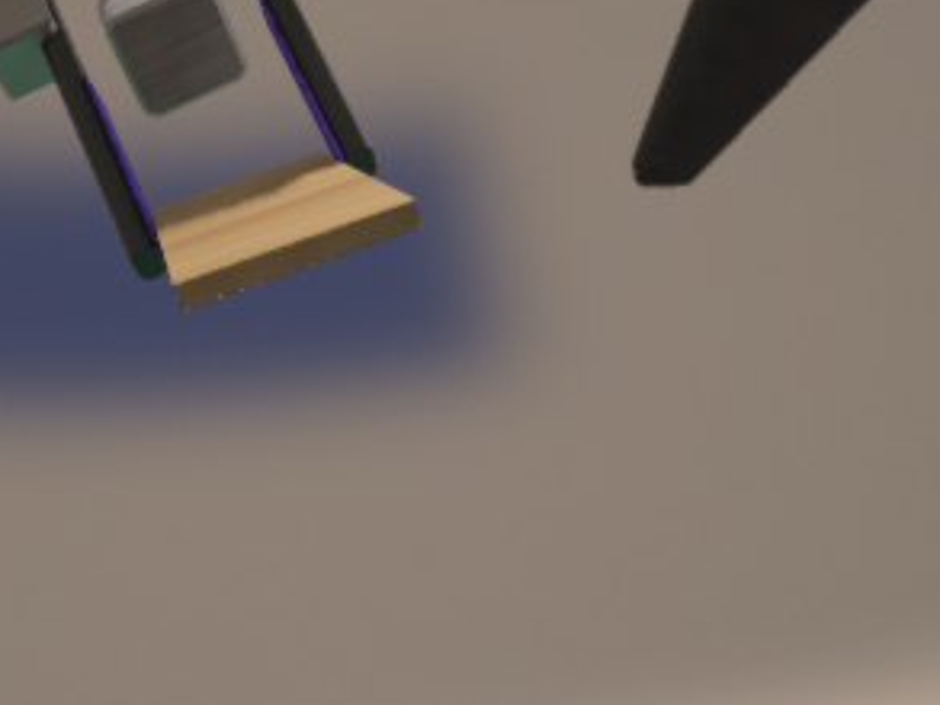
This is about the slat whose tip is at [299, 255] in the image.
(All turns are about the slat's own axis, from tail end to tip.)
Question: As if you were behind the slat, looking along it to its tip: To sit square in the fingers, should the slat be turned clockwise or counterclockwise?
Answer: Clockwise
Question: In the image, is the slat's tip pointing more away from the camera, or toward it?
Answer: Toward
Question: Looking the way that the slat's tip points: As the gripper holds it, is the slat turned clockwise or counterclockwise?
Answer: Counterclockwise
